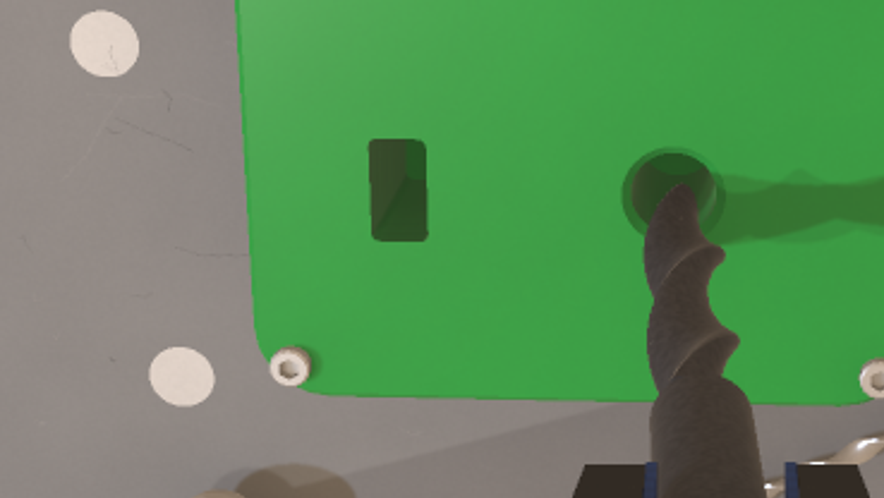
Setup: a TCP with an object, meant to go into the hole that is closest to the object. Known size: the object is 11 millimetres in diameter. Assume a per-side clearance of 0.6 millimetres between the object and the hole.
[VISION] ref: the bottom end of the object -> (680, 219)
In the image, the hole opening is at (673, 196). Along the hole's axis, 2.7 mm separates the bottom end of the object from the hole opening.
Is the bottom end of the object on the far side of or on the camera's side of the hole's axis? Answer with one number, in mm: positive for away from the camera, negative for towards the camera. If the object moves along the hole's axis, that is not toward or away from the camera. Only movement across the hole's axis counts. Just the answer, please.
2

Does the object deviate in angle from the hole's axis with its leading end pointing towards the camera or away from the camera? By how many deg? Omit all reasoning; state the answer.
0°

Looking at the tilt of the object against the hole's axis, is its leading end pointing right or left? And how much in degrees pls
Left, 3°

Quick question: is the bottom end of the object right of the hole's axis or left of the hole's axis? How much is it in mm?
Right, 1 mm

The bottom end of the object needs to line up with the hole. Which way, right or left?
Left

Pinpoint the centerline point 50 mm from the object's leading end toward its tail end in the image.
(696, 373)

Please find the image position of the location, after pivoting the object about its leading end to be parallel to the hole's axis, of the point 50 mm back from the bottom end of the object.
(670, 375)

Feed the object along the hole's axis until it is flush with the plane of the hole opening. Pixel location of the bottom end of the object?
(681, 213)
